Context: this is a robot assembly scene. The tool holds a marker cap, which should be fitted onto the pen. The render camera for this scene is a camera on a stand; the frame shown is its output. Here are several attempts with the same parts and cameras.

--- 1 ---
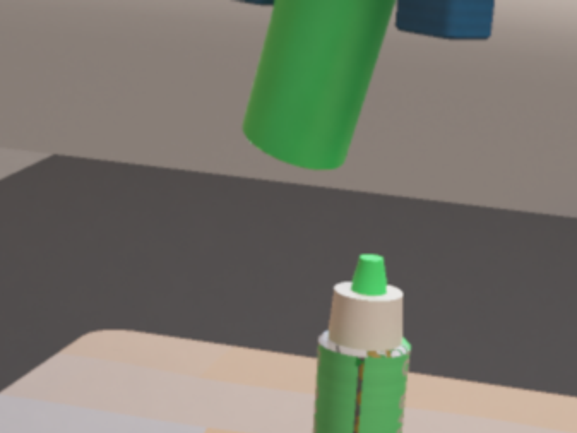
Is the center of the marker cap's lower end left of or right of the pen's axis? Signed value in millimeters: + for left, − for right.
12.4
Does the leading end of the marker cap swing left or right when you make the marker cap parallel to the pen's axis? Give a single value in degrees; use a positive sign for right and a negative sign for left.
13
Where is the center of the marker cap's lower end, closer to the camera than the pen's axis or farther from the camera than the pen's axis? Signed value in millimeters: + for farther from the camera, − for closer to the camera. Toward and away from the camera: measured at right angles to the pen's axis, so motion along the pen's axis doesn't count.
6.7
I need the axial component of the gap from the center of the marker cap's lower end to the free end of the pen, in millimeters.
13.8

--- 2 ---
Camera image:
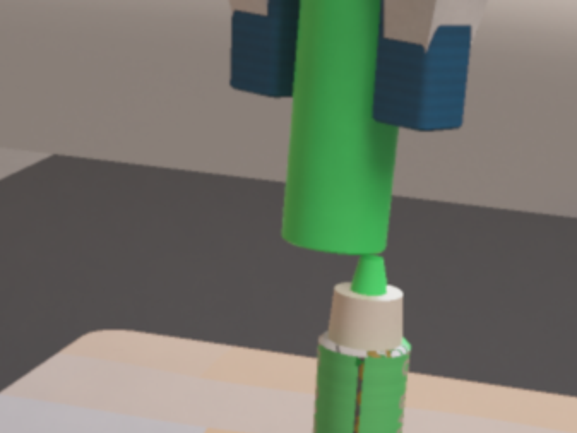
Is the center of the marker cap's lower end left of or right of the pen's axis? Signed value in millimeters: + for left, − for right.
5.8
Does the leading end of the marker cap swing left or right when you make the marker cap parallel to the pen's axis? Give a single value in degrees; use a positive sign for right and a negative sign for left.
2
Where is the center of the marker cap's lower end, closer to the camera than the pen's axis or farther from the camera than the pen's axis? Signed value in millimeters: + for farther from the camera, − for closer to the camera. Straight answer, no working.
4.8
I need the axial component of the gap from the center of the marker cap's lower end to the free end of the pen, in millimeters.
0.5

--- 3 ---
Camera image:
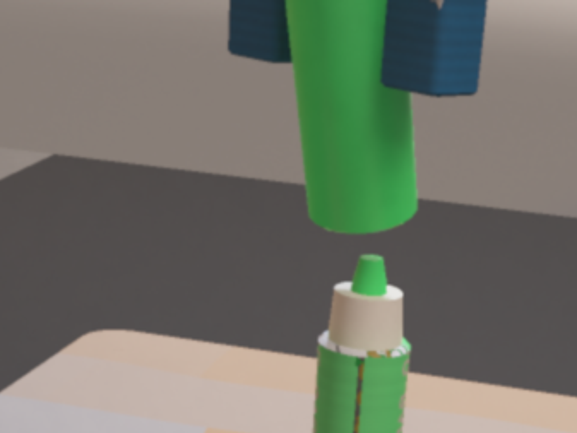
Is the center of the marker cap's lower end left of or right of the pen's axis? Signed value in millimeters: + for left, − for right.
1.7
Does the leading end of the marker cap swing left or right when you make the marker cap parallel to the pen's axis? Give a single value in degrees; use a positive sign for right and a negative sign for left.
-9
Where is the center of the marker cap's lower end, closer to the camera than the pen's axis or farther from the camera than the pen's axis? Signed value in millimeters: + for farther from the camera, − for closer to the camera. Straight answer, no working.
-2.0
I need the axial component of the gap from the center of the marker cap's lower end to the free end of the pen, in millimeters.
7.1

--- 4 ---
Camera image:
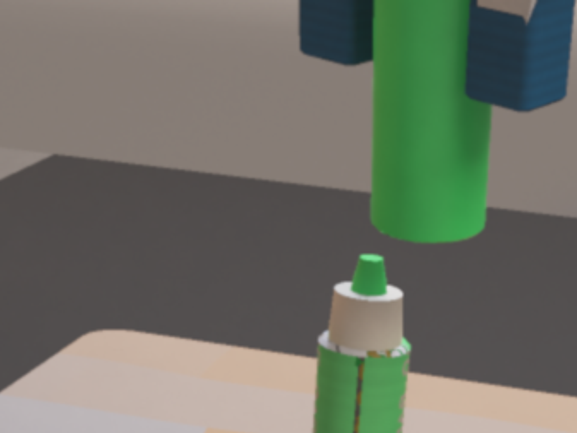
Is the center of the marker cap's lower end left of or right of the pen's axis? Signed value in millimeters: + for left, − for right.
-7.5
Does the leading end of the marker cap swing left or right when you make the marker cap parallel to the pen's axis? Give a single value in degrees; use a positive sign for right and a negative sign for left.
-3
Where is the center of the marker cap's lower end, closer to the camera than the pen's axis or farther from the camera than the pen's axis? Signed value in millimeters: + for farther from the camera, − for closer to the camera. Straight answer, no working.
-12.1
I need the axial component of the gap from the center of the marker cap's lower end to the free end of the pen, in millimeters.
8.4

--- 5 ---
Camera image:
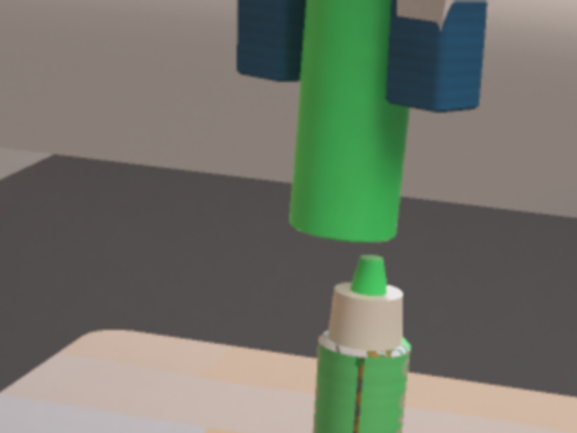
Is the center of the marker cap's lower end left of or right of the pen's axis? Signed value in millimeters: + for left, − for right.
4.5
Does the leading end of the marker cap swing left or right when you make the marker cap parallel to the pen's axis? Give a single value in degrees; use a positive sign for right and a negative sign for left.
2
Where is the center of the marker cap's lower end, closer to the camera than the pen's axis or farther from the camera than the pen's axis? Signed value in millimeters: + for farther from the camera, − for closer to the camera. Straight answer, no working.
0.3
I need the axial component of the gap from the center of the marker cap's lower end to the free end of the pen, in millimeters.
3.6

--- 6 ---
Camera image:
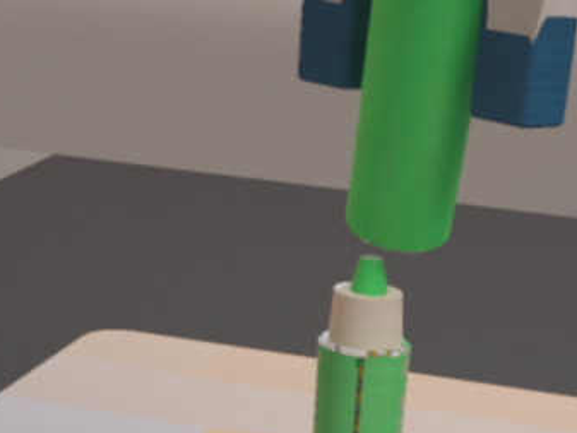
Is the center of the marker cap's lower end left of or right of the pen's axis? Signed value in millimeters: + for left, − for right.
-3.5
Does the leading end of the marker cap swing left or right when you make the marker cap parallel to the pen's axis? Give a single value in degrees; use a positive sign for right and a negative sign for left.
3
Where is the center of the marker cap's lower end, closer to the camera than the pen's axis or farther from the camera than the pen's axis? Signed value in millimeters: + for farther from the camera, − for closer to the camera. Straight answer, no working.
3.5
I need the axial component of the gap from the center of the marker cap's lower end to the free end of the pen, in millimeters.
4.3

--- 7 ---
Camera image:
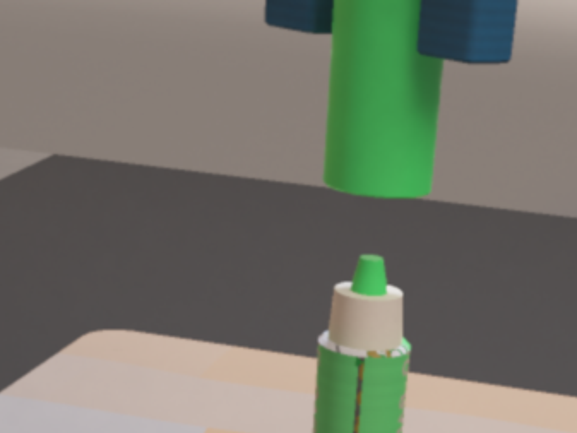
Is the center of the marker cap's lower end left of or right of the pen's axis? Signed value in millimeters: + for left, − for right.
0.0
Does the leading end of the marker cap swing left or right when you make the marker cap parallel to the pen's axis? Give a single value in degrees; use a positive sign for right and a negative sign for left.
0
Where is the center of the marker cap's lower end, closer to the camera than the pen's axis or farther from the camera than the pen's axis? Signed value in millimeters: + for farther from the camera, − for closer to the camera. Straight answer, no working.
0.0
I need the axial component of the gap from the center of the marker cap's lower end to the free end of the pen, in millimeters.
10.1

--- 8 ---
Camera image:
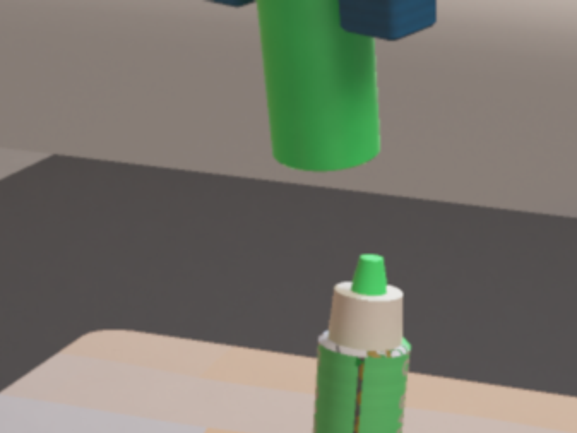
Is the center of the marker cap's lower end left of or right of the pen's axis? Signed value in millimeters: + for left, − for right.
7.6
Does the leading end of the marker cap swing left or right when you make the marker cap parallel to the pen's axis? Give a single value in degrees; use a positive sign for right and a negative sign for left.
-8
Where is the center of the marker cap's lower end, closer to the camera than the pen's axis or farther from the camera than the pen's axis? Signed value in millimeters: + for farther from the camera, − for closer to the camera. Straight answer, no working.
3.8
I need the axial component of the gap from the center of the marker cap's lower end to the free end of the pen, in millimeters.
13.7
